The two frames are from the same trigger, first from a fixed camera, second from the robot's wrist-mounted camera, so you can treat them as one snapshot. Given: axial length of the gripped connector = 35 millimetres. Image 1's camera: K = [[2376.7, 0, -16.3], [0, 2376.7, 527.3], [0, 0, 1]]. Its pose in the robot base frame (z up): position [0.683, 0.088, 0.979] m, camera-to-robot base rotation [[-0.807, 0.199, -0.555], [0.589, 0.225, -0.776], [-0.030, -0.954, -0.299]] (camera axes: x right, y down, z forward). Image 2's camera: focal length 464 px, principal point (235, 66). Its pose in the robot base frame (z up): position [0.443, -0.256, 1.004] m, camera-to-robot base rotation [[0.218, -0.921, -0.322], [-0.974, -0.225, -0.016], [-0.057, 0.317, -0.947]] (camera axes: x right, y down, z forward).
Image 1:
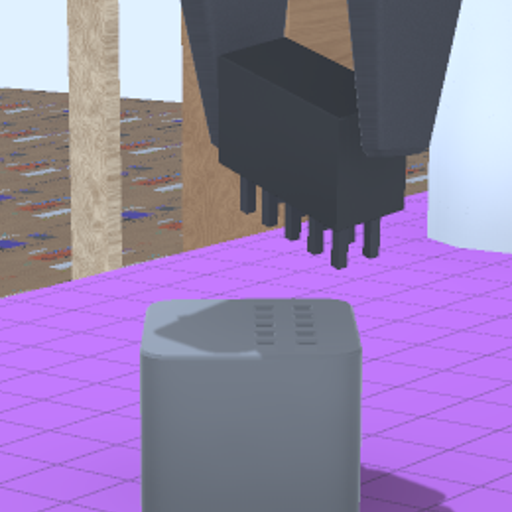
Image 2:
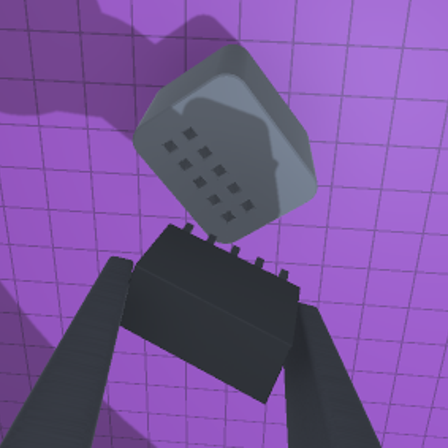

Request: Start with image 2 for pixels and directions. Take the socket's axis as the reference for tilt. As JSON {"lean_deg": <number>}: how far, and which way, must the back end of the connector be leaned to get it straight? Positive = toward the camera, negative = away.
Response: {"lean_deg": -11.7}
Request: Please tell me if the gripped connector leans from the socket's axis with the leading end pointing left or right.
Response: Right
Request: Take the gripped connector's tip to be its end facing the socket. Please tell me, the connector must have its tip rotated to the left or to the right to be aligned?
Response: To the left.
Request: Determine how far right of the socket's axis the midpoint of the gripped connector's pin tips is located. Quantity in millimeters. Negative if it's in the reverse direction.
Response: 10.6
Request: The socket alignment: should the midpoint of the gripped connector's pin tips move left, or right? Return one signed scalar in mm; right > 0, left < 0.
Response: -10.6
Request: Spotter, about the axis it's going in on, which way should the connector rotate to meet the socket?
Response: Clockwise
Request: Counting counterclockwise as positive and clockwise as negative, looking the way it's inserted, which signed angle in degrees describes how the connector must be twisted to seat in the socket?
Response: -34.8°
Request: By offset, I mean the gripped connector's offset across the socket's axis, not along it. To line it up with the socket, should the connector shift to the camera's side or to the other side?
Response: the camera's side
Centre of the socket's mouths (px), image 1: (284, 324)
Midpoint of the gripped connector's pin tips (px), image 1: (308, 232)
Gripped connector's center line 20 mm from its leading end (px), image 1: (309, 144)
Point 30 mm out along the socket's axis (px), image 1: (285, 176)
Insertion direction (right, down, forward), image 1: [0.03, 0.95, 0.30]
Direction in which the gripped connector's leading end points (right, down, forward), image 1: [0.06, 0.84, 0.54]
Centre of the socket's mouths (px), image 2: (209, 177)
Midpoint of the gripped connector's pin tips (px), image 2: (231, 260)
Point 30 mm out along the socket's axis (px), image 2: (197, 238)
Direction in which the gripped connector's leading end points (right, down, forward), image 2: [0.21, -0.09, 0.97]
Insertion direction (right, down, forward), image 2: [0.06, -0.32, 0.95]
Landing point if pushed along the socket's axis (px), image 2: (234, 229)
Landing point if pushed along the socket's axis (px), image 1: (307, 302)
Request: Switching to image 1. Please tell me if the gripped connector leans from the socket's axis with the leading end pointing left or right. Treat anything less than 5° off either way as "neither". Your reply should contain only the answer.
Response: neither
